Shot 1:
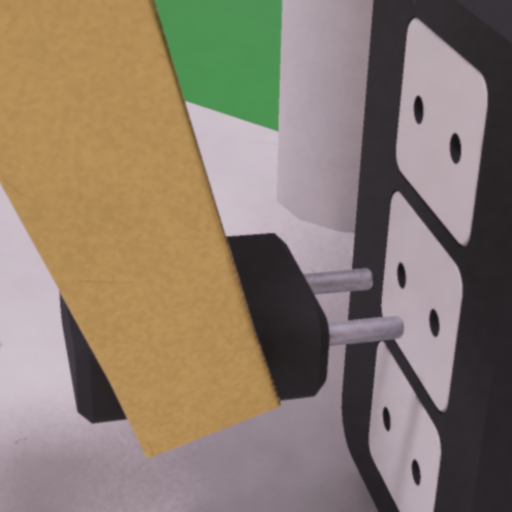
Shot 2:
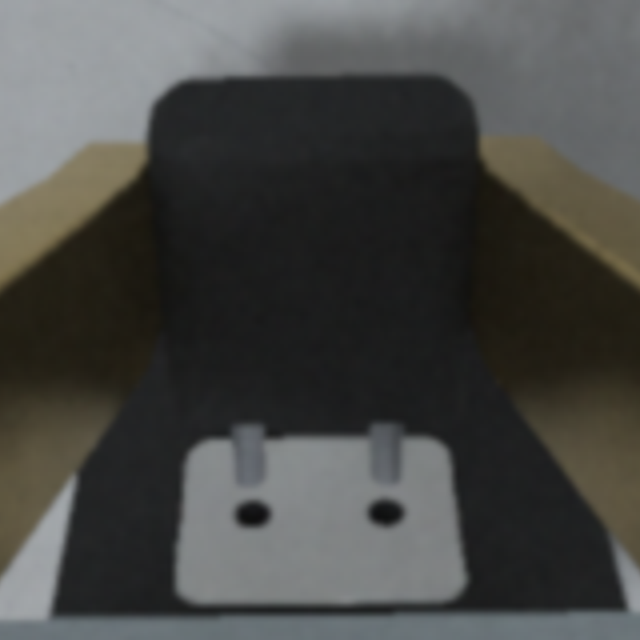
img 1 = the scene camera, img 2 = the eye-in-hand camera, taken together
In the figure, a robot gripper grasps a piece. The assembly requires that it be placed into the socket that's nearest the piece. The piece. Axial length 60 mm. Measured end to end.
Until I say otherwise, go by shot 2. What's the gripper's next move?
It's lined up and straight, so push it straight in.
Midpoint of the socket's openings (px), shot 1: (417, 298)
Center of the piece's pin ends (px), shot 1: (385, 301)
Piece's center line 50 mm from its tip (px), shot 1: (124, 327)
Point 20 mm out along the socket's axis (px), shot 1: (319, 307)
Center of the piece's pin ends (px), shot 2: (318, 478)
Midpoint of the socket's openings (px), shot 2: (319, 513)
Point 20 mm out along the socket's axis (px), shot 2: (317, 407)
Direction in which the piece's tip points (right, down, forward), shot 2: [0.02, 0.85, 0.52]
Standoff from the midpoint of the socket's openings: 6.7 mm
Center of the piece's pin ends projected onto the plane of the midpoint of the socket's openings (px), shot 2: (318, 513)
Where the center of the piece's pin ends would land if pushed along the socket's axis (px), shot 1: (417, 298)
